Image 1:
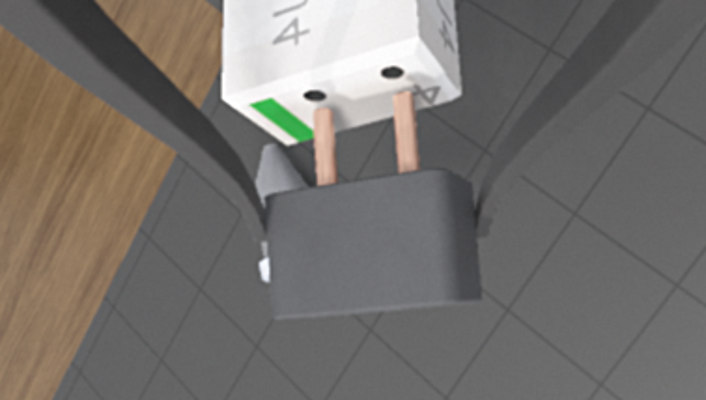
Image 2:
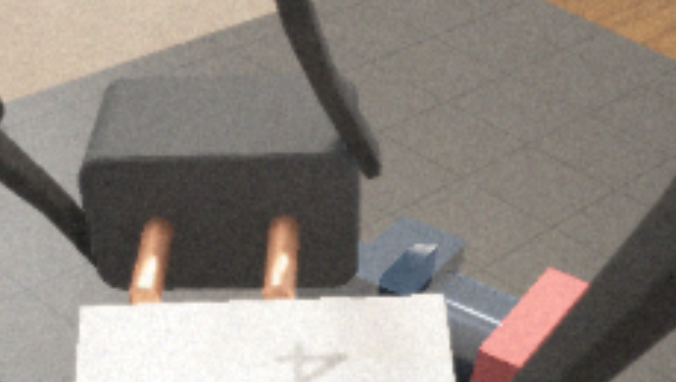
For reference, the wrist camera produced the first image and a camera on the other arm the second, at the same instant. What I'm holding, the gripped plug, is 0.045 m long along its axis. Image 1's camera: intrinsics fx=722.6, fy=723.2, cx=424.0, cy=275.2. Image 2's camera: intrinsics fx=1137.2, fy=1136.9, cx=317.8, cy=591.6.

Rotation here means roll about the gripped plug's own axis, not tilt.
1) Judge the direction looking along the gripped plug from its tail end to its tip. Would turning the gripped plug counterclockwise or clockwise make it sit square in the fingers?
Clockwise
